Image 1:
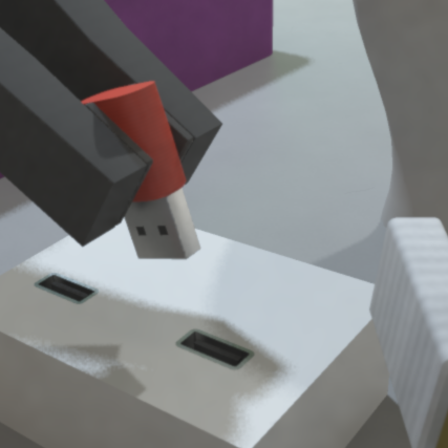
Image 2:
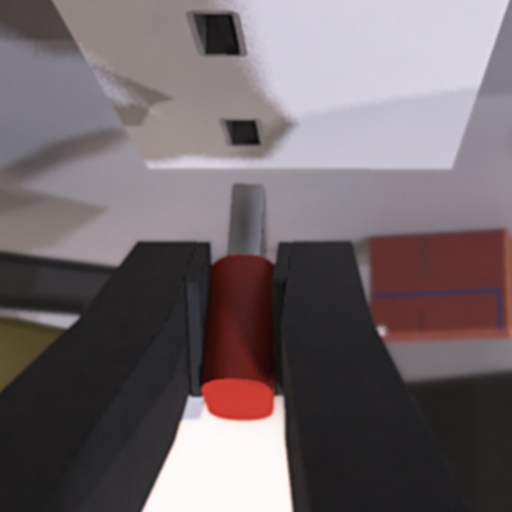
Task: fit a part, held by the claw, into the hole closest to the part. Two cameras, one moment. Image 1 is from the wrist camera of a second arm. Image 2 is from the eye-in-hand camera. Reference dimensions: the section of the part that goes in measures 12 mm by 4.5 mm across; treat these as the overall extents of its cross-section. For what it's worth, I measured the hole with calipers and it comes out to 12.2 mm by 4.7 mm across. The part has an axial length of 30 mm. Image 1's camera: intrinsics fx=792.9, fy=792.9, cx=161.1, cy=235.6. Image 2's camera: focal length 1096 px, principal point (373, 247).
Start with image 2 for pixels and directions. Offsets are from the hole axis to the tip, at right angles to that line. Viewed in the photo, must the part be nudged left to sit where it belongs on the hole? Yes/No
Yes

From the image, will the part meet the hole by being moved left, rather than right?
Yes

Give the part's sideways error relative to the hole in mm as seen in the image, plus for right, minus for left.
+1.4 mm

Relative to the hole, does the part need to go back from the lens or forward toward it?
Back from the lens, 11.1 mm.

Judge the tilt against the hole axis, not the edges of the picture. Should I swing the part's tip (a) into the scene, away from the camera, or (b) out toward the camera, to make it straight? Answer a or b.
b

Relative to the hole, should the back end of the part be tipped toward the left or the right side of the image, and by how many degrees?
Toward the right side, 2 degrees
